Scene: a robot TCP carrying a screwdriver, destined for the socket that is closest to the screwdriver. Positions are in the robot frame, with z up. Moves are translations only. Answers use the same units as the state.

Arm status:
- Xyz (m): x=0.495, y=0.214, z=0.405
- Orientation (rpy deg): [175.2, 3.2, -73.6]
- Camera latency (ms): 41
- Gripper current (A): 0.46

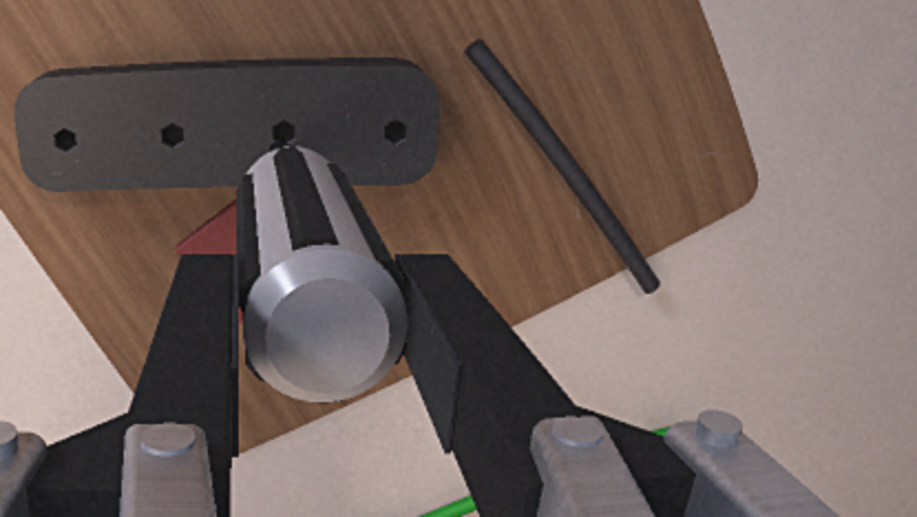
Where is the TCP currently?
x=0.495, y=0.214, z=0.405

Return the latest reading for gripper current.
0.46 A
